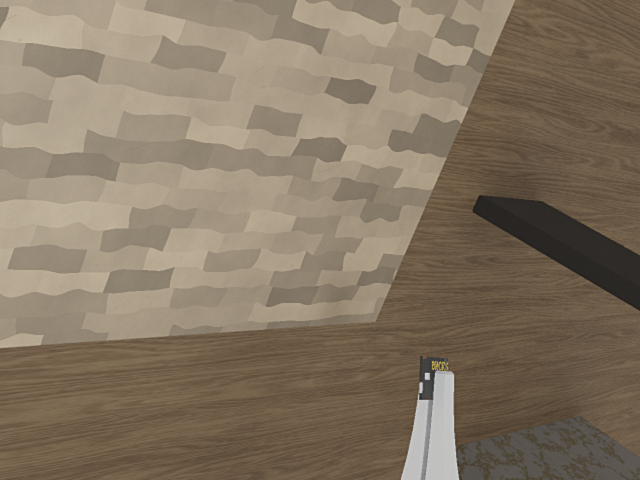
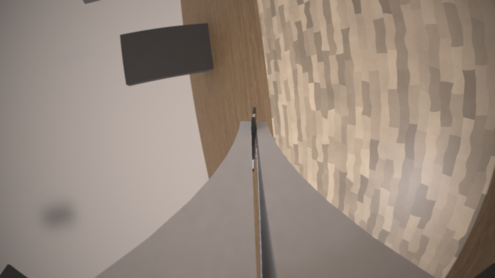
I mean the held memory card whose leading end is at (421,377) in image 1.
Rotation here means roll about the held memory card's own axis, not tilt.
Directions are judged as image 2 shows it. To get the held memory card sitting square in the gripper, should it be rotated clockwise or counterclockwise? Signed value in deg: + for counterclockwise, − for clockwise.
3

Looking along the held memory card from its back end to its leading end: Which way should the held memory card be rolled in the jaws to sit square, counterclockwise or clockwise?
counterclockwise

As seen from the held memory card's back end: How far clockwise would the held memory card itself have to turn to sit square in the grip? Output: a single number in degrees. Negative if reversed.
-3
